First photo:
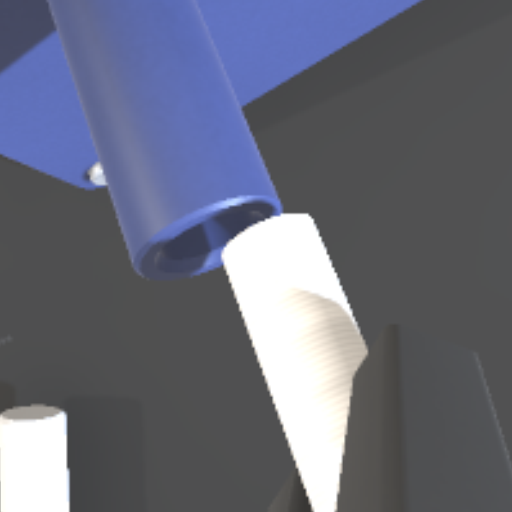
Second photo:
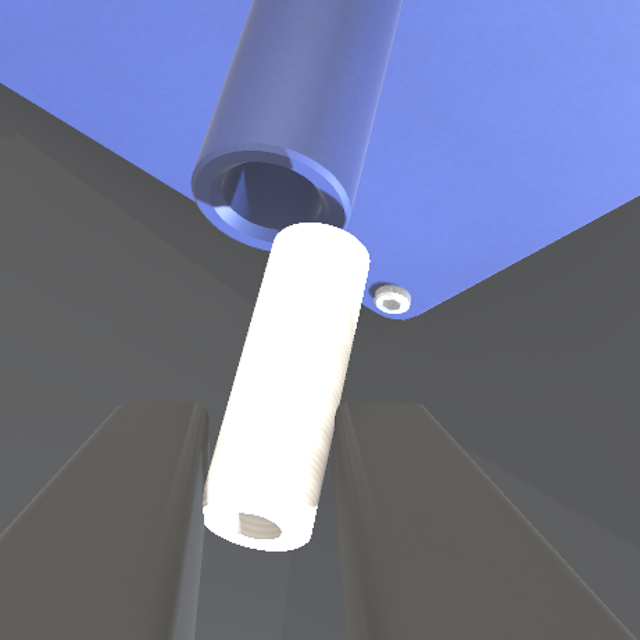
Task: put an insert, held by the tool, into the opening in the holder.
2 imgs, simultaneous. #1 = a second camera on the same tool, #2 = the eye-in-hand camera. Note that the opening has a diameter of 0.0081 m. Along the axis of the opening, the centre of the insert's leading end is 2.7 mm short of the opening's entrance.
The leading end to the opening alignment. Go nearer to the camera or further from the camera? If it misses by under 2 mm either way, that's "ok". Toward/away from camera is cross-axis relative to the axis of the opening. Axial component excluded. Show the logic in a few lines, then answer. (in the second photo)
The second photo: leading end at (320, 255), opening at (268, 204)
The first photo: leading end at (267, 239), opening at (211, 242)
Let g be the gap along the axis, d the offset away from the second photo's camera, and s the offset to the right in the second photo
s ≈ 5.0 mm
In the second photo it looks 2.7 mm out along the axis: 0.78 g + 0.62 d - 0.02 s = 2.7
In the first photo it looks 4.2 mm across the axis (right is positive): 0.72 d + 0.69 s = 4.2
Solving: g = 2.8 mm, d = 1.0 mm
Answer: ok
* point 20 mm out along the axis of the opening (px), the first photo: (302, 488)
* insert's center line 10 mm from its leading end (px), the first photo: (314, 358)
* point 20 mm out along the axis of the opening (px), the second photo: (204, 422)
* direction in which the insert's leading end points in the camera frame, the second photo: [0.22, -0.80, 0.56]
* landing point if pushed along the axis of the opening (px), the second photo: (327, 228)
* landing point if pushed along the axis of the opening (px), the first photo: (255, 209)
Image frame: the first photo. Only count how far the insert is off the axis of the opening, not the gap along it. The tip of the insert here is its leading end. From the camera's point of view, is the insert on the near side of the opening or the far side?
The near side.
